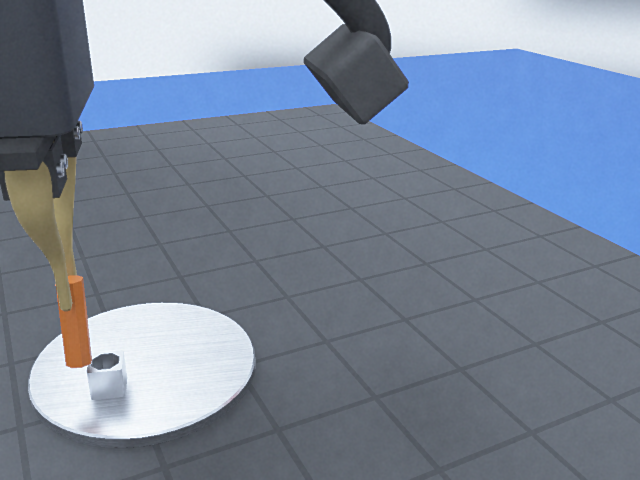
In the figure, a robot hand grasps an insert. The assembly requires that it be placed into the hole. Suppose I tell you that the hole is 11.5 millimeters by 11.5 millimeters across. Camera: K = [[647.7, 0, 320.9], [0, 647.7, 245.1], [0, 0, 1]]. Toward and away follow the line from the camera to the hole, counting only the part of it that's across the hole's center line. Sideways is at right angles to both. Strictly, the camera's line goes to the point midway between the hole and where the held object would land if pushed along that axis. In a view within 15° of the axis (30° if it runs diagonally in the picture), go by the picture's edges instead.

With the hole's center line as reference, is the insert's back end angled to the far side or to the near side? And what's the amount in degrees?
9° to the far side

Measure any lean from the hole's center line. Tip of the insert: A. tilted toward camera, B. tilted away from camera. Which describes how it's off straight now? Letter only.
A

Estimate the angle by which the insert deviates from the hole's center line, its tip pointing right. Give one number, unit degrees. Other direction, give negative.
-3

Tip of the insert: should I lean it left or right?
Right.

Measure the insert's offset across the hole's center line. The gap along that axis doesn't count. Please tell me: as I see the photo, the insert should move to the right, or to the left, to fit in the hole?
To the right

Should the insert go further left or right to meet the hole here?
right

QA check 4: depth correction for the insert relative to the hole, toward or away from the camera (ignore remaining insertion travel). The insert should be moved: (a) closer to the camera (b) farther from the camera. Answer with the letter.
b

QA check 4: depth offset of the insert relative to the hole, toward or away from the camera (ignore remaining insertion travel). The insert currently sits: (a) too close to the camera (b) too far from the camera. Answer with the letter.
a
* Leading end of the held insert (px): [79, 362]
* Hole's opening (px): [105, 361]
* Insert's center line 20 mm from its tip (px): [73, 318]
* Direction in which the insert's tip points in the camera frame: [0.00, 0.96, 0.29]
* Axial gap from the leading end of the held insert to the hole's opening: 2.9 mm
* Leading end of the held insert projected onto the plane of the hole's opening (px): [80, 368]
